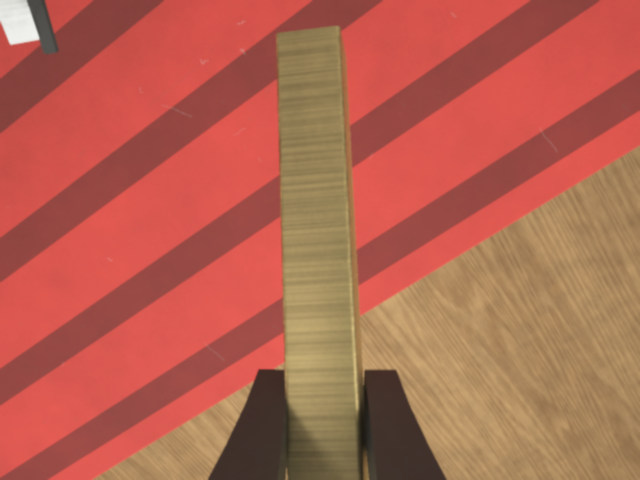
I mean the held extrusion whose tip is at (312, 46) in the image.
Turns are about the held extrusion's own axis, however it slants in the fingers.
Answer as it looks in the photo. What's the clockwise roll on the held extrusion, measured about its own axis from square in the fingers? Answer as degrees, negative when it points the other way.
-8
